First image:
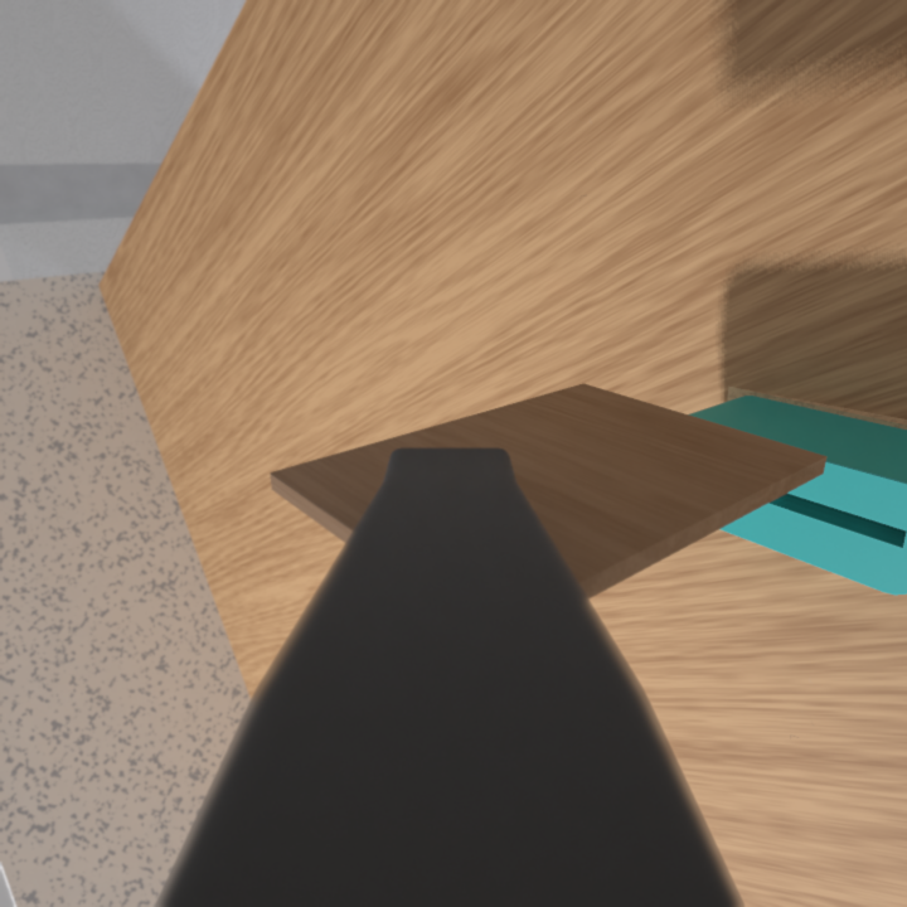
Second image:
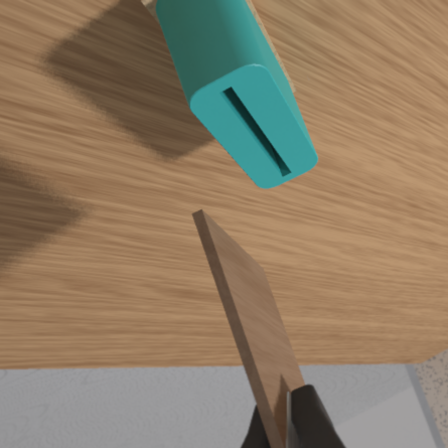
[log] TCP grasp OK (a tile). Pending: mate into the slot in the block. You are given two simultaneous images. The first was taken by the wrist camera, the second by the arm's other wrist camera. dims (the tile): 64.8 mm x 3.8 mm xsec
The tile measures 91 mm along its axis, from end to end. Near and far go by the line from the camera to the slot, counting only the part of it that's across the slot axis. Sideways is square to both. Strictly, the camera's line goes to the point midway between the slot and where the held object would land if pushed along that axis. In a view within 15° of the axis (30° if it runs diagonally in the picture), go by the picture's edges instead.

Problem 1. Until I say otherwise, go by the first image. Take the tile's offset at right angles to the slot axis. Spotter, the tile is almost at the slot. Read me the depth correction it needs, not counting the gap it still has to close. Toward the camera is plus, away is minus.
-10 mm
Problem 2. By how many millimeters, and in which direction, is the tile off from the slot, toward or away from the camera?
10 mm toward the camera
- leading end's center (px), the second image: (232, 244)
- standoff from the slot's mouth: 31 mm
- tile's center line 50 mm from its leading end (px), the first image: (536, 479)
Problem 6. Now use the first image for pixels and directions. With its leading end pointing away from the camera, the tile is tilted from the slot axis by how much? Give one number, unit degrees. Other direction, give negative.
1
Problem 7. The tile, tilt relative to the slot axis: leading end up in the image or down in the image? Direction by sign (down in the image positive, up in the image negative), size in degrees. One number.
-1
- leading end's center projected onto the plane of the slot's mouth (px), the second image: (208, 175)
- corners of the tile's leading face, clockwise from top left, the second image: (191, 213), (201, 208), (263, 267), (255, 271)
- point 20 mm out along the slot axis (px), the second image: (277, 184)
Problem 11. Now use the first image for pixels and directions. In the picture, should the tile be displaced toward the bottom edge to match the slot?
Yes
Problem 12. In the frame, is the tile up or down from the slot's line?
It's up from the line in the frame.
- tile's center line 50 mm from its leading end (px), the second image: (274, 364)
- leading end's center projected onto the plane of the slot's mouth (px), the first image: (761, 397)
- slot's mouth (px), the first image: (772, 496)
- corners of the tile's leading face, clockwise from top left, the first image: (584, 383), (827, 456), (823, 473), (583, 396)
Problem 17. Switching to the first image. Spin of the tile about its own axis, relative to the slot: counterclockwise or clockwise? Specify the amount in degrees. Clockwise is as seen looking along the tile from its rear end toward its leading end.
clockwise, 2°
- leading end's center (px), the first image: (688, 422)
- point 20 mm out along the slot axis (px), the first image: (727, 517)
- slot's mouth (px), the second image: (260, 138)
